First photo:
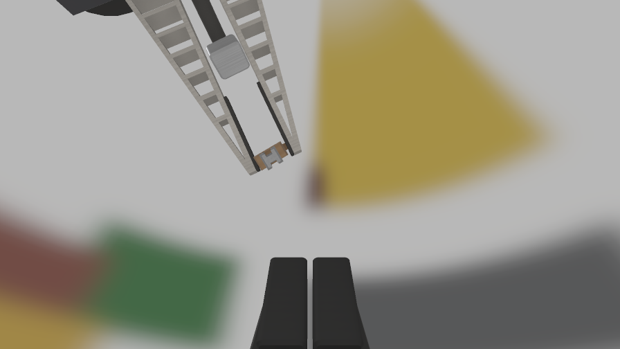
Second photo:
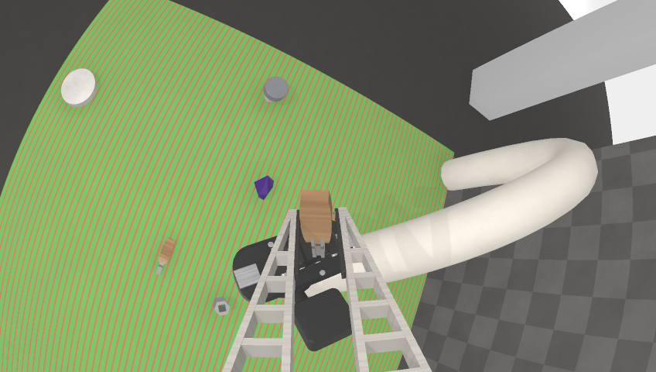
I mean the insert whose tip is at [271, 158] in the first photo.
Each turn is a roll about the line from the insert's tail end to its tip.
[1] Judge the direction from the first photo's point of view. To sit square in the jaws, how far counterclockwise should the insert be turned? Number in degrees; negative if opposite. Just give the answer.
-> -5.9
